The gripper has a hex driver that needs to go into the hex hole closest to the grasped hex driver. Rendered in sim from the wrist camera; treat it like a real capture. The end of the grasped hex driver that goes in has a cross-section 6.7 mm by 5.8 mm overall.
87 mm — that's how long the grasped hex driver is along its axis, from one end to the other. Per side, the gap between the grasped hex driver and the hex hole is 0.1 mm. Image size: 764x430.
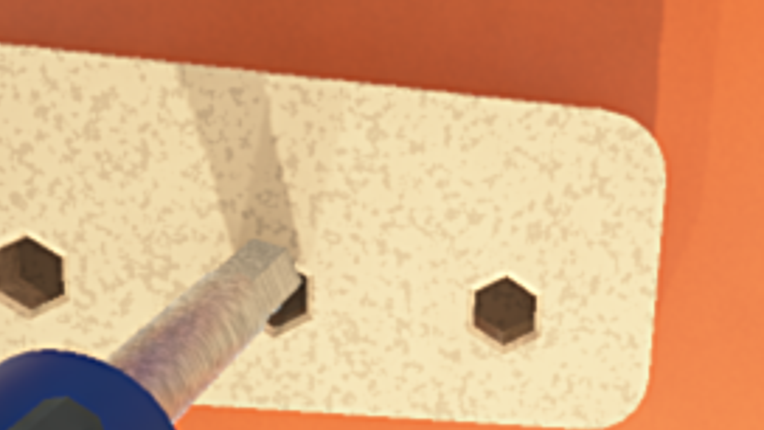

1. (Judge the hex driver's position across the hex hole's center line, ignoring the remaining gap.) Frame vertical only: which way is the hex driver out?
Toward the top
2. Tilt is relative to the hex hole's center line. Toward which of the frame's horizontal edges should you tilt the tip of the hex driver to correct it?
Toward the bottom edge
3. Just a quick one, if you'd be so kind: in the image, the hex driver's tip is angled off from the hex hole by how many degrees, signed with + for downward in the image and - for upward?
-10°
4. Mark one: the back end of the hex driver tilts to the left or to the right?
left
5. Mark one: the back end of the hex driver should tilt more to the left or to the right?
right
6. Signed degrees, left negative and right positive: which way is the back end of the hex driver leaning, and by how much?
-11°
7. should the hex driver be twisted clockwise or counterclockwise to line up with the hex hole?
clockwise
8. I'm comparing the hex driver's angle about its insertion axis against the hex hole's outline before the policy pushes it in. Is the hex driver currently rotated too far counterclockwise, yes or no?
Yes.
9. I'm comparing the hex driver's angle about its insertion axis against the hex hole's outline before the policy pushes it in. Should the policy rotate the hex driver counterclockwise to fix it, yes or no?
No.
